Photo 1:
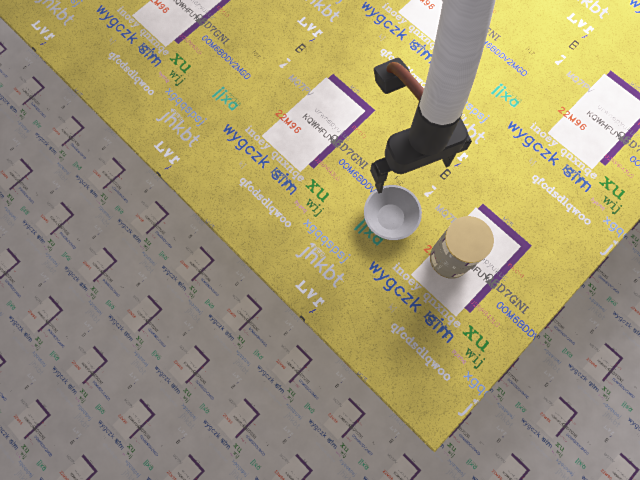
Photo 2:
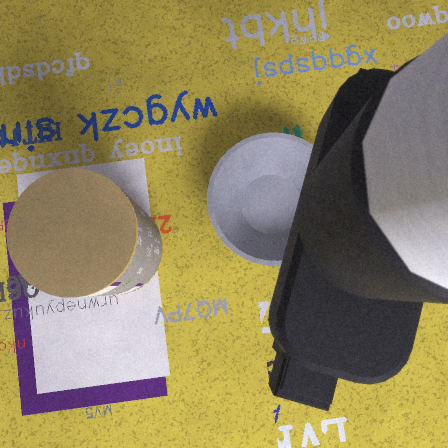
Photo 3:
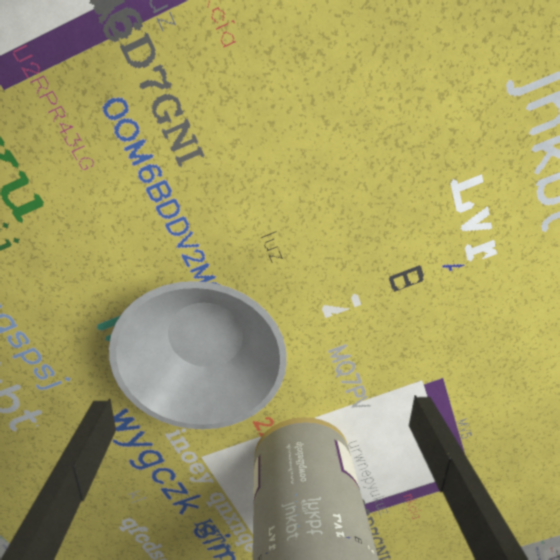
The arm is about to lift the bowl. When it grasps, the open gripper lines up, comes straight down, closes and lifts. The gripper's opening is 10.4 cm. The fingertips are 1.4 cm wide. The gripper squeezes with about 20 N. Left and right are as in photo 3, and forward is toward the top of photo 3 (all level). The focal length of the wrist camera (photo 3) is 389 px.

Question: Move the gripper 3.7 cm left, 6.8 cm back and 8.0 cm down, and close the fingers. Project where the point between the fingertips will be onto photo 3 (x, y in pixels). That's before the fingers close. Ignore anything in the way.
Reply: (203, 410)

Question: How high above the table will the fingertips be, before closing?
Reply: 1.5 cm

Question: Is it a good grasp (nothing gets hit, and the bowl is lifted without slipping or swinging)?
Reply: No.

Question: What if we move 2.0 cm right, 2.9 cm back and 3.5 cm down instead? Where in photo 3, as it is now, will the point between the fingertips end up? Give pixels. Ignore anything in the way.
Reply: (307, 406)

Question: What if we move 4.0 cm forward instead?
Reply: (263, 310)

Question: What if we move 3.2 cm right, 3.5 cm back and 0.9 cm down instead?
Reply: (343, 461)

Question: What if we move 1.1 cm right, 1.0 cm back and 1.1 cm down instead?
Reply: (294, 410)

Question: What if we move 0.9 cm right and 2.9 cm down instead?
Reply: (285, 362)

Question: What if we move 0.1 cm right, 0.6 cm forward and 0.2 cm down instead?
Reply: (268, 394)

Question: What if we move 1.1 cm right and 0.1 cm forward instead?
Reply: (298, 408)

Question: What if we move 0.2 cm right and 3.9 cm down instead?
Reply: (268, 350)
